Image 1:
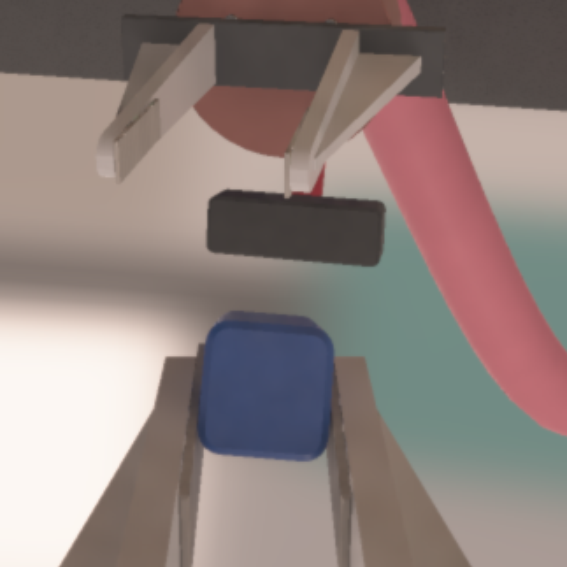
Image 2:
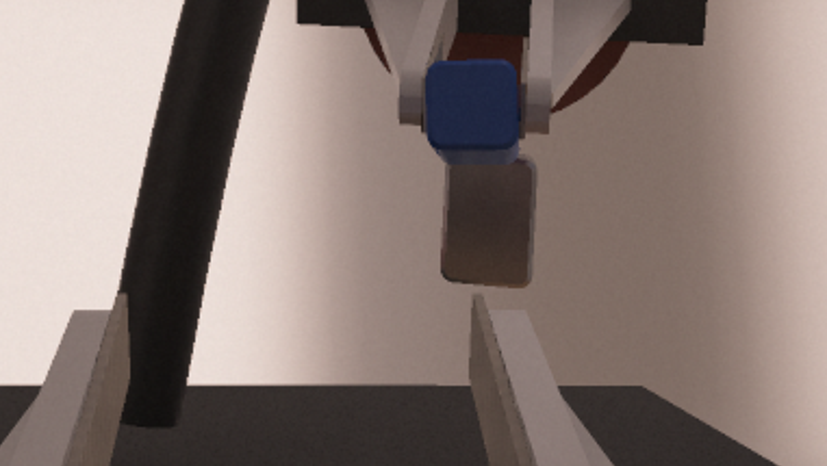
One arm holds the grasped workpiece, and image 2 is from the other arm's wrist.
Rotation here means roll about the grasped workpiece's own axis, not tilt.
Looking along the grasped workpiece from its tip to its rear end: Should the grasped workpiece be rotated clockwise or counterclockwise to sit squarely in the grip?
clockwise
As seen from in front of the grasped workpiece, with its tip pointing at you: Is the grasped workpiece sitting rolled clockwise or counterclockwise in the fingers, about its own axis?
counterclockwise
